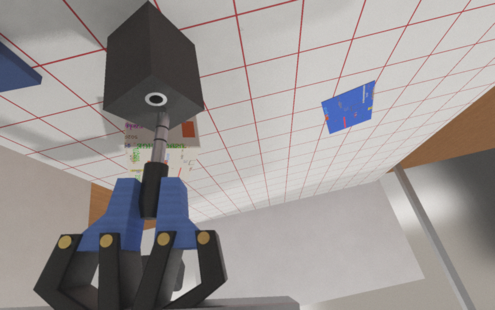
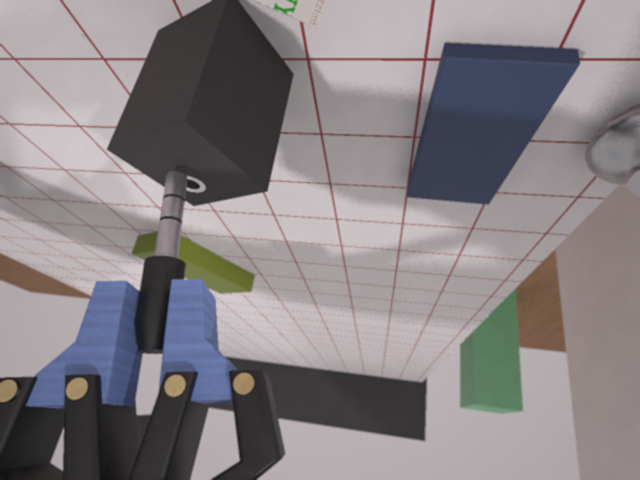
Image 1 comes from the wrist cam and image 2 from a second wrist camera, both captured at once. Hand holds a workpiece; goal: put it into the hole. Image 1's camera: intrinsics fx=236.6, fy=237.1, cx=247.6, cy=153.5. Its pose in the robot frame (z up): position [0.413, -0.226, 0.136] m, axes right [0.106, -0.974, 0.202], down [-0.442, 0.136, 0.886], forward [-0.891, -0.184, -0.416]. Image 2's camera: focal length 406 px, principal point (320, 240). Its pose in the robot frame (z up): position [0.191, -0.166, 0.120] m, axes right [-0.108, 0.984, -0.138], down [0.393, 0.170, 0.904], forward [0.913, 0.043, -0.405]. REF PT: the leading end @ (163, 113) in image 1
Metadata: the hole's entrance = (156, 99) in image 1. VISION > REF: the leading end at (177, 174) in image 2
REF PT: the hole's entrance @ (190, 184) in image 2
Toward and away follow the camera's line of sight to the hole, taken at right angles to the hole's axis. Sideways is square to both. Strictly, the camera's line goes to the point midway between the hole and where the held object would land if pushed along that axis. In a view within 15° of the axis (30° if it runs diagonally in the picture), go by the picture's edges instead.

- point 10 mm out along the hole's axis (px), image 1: (157, 115)
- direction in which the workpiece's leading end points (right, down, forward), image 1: [-0.03, -0.91, 0.42]
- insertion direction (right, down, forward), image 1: [-0.20, -0.89, 0.42]
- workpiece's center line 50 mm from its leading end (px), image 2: (155, 333)
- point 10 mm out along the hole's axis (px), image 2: (182, 209)
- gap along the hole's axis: 2.3 mm
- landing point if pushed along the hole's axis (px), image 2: (179, 168)
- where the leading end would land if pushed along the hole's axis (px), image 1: (163, 110)

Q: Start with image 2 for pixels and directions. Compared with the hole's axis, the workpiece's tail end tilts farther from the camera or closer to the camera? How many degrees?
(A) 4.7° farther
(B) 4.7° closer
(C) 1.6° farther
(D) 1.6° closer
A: B

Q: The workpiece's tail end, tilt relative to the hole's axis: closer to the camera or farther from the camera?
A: closer

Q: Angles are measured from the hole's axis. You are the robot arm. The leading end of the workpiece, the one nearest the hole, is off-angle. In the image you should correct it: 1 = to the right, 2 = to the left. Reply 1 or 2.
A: 1

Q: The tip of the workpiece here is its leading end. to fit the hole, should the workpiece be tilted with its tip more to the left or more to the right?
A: right

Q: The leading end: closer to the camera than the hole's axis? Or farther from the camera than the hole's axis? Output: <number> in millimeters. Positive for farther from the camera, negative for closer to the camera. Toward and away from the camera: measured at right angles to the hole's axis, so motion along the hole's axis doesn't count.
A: -8.1
